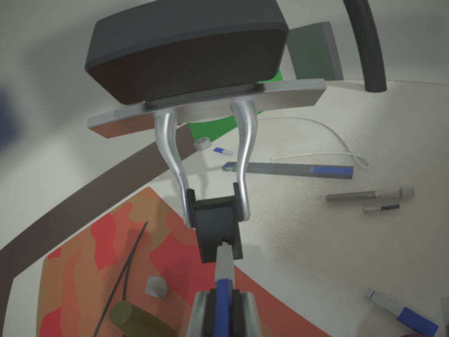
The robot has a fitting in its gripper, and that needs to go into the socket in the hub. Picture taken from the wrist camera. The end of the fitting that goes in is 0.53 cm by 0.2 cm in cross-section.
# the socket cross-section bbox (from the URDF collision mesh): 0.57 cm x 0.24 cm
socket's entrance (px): (225, 244)
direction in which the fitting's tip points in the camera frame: [0.01, -0.11, 0.99]
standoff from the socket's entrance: 2.0 mm
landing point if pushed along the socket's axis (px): (226, 245)
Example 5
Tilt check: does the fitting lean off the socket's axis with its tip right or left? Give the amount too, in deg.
1° left
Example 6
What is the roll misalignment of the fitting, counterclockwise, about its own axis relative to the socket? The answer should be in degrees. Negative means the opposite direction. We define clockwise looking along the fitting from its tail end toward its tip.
0
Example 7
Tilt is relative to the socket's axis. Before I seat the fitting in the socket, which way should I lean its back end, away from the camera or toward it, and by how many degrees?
Toward the camera, by 5 degrees.
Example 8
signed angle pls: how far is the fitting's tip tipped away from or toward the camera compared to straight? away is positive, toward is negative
-5°
